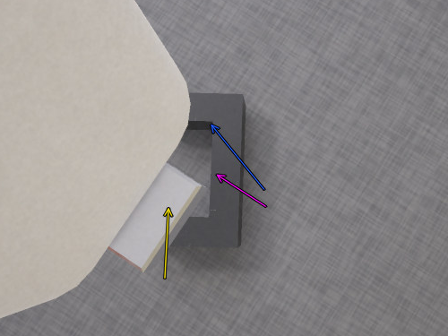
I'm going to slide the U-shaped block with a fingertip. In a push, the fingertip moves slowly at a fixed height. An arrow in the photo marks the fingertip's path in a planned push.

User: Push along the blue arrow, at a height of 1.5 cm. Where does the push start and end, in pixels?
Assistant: From (264, 189) to (211, 125)

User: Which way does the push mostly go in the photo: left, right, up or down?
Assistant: up

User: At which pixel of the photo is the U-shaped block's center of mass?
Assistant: (209, 171)

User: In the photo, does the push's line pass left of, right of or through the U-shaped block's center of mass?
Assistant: Right of it

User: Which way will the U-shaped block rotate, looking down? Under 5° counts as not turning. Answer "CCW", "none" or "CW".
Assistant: CCW
